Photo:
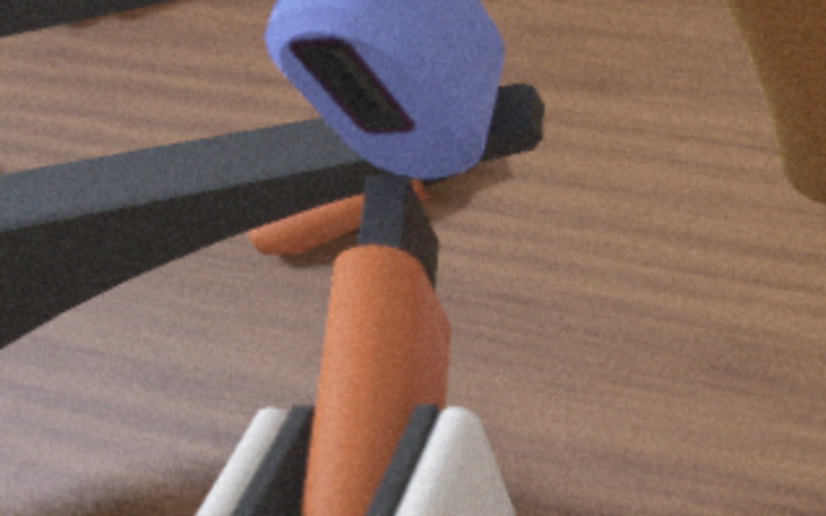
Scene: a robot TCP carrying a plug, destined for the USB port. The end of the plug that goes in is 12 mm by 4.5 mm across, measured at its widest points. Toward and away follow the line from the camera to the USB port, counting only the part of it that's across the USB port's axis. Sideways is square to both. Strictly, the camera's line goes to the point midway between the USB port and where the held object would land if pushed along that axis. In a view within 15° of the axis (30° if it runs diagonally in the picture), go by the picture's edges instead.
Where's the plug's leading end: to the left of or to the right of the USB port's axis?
right
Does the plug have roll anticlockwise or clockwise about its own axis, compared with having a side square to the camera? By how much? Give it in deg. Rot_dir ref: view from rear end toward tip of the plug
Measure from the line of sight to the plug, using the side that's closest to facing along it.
21° anticlockwise
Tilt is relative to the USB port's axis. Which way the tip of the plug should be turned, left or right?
It should be turned to the right.
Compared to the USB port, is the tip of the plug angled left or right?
Left.
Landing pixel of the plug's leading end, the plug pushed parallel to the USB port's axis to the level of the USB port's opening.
(416,160)
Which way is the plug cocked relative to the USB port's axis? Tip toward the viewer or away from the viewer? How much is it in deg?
8° away
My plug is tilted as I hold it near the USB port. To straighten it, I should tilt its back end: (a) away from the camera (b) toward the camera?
a
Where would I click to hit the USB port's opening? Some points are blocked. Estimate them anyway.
(354,88)
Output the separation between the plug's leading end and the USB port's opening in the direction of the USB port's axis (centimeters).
0.70
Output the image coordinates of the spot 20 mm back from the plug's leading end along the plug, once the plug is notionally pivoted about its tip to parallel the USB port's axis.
(365,362)
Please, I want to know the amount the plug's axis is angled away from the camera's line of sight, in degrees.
50
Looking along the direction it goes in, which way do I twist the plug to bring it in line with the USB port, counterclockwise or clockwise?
Twist it 13° counterclockwise.
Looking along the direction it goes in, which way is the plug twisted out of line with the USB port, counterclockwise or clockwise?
It's twisted 13° clockwise out of line.
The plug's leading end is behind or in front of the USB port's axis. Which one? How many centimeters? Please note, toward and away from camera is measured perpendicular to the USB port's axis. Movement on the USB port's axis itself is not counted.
0.91 cm behind
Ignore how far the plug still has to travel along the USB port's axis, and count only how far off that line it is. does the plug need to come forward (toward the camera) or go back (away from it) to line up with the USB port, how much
forward, 9.1 mm
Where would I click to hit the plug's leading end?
(404,209)
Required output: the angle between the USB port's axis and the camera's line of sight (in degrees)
54
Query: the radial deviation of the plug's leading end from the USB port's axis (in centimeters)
1.20
